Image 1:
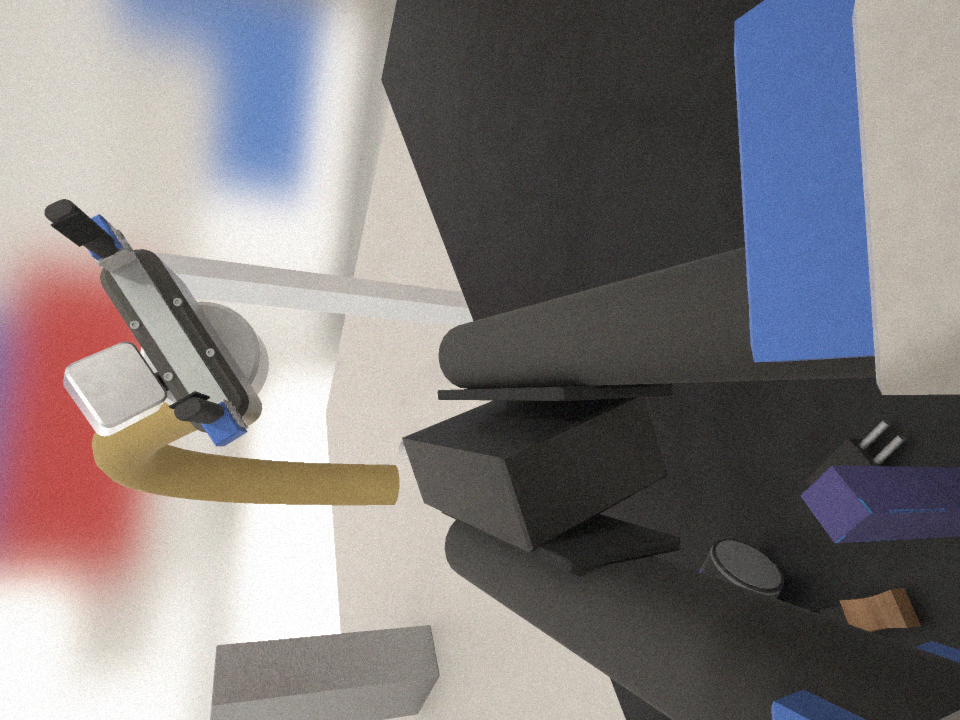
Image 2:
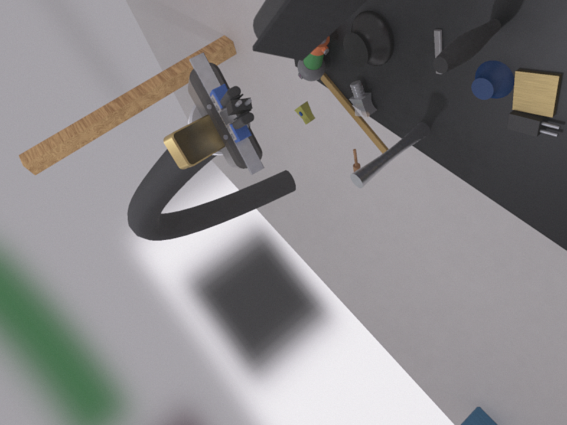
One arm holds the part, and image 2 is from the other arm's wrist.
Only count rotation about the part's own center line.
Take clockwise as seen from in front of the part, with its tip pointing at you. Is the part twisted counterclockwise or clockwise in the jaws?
Clockwise
